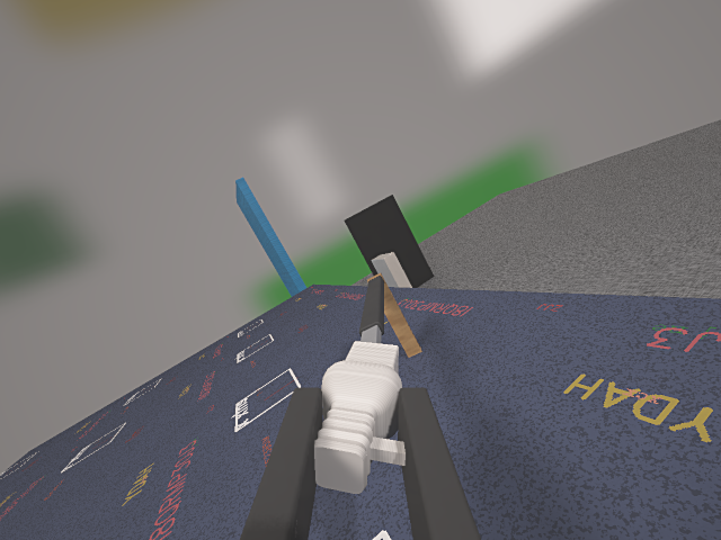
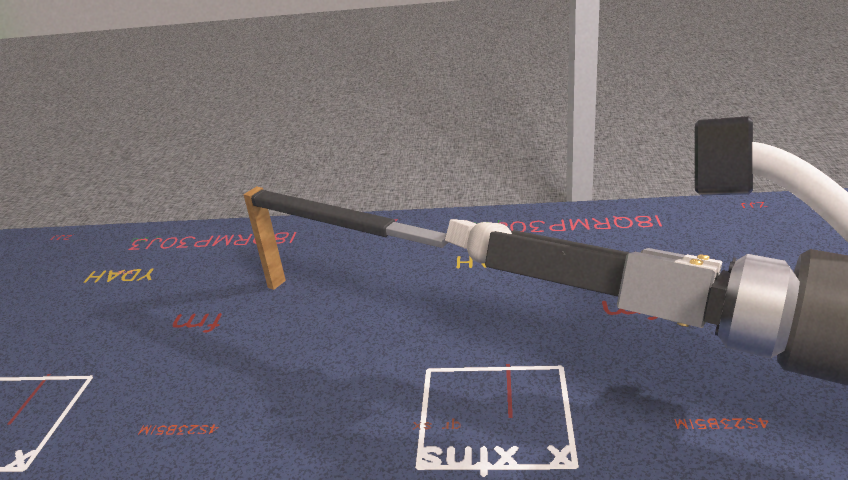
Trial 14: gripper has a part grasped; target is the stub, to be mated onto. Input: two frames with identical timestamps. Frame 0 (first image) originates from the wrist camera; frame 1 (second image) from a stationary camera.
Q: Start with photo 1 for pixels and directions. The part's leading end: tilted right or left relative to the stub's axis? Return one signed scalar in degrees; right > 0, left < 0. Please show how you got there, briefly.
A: Leading end at (376,358)
30 mm back along its center line: (356,414)
If it were straight, that would be at (373,407)
The difference has a component of 16.3 px left
At about 3.57 px/mm, that's 16.3 / 3.57 = 4.6 mm
Its tail end leans asin(4.6 / 30) = 9° that way, so its leading end points right
Final answer: 9

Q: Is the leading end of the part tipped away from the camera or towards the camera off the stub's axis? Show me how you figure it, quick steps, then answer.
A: If it were straight, the part would be seen about 26° from end-on
It's seen about 33° from end-on
Its tail end leans 33 - 26 = 7° away from the camera, so its leading end points towards the camera
Final answer: towards

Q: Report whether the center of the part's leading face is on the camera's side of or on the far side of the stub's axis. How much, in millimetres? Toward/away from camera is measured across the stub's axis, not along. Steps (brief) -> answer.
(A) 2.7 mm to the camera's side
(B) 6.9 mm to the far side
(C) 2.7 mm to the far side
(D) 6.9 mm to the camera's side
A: Photo 1: leading end at (376,358), stub at (368,369)
Photo 2: leading end at (456,230), stub at (445,241)
Let g be the gap along the axis, d the offset away from photo 1's camera, and s the offset to the right in photo 1
s ≈ 2.6 mm
In photo 1 it looks -4.4 mm out along the axis: 0.47 g + 0.88 d - 0.02 s = -4.4
In photo 2 it looks 4.2 mm out along the axis: 0.88 g + 0.03 d + 0.47 s = 4.2
Solving: g = 3.6 mm, d = -6.9 mm
Final answer: D

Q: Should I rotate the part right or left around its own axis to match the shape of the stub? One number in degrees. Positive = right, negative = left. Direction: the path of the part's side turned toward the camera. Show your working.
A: Across its leading end, its midline runs from (354,355) to (398,360)
Matched to the stub, that would run from (357,365) to (395,350)
So it's rolled about 28° right
Final answer: -28

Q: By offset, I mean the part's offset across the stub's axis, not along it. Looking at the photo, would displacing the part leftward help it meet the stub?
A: Yes

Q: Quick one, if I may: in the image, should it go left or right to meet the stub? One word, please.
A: left

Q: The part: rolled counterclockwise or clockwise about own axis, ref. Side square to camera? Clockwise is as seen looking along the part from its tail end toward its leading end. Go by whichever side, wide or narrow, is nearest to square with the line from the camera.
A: counterclockwise

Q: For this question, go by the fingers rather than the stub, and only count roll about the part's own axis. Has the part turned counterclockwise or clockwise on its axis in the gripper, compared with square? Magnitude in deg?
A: counterclockwise, 1°

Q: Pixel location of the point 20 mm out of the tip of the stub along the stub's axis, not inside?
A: (365,400)

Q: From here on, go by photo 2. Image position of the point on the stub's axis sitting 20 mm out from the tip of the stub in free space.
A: (477,248)

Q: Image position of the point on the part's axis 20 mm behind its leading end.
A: (484,241)

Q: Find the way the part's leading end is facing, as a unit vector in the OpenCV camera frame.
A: [-0.74, -0.29, 0.61]

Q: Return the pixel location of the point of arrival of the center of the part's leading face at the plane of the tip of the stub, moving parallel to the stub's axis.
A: (450,229)

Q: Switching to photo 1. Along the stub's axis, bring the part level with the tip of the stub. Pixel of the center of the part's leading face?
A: (376,353)

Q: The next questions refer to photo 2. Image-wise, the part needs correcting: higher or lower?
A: Lower
